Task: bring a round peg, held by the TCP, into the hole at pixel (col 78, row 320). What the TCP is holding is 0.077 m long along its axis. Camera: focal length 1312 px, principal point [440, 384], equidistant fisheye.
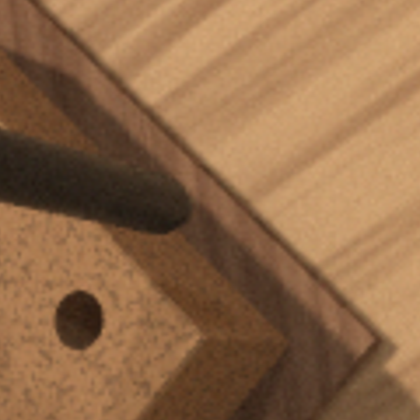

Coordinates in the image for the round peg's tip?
[178, 209]
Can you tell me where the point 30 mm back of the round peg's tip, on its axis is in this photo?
[34, 173]
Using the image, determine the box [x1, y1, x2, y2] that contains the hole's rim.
[54, 290, 103, 349]
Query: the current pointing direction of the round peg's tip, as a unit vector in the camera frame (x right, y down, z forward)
[0.29, 0.00, 0.96]
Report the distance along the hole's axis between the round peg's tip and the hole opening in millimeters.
6 mm
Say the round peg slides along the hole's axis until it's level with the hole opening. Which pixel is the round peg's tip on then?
[200, 215]
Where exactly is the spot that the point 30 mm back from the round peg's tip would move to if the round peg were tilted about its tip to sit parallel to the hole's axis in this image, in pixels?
[34, 173]
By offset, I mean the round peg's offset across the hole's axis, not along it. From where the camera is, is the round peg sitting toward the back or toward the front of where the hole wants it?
front
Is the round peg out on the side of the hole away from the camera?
No
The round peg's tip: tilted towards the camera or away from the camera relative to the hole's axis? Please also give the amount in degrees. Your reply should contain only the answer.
0.0°
